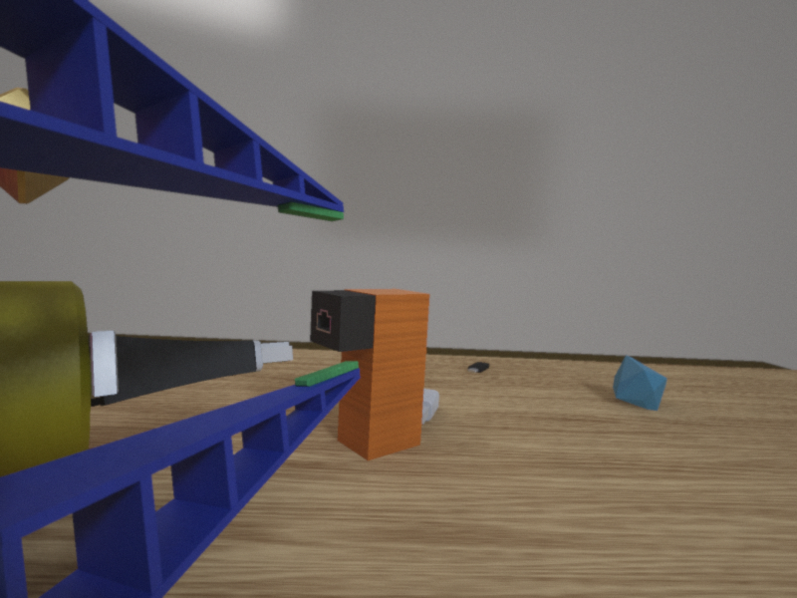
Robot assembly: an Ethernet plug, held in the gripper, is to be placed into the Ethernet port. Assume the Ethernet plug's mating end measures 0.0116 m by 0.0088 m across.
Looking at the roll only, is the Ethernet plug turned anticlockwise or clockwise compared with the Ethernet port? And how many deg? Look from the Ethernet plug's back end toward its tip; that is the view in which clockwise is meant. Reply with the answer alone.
anticlockwise, 17°
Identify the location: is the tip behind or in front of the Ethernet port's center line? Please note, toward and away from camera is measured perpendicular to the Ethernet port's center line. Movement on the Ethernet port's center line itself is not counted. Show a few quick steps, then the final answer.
Tip at (287, 353), Ethernet port at (323, 322)
Gap along the axis ≈ 19.5 mm
Pushed straight in, it lands at (323, 350)
Its miss has a component of 1.7 px away from the viewer
Scale that way ≈ 1.02 px/mm
Offset = 1.7 / 1.02 = 1.7 mm
So: behind
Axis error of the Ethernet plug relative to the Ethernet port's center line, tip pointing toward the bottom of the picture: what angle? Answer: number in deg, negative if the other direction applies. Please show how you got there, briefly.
Tip at (287, 353)
10 mm back along its center line: (267, 355)
If it were straight, that would be at (267, 356)
The difference has a component of 0.3 px toward the top of the picture
At about 2.19 px/mm, that's 0.3 / 2.19 = 0.1 mm
Its back end leans asin(0.1 / 10) = 1° that way, so its tip points toward the bottom of the picture
So: 1
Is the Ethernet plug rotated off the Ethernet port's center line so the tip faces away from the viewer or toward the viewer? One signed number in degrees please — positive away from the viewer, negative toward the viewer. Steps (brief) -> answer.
Tip at (287, 353)
10 mm back along its center line: (267, 355)
If it were straight, that would be at (267, 356)
The difference has a component of 0.4 px away from the viewer
At about 0.89 px/mm, that's 0.4 / 0.89 = 0.4 mm
Its back end leans asin(0.4 / 10) = 2° that way, so its tip points toward the viewer
So: -2
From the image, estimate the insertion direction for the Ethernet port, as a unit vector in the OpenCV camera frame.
[0.78, -0.02, 0.63]
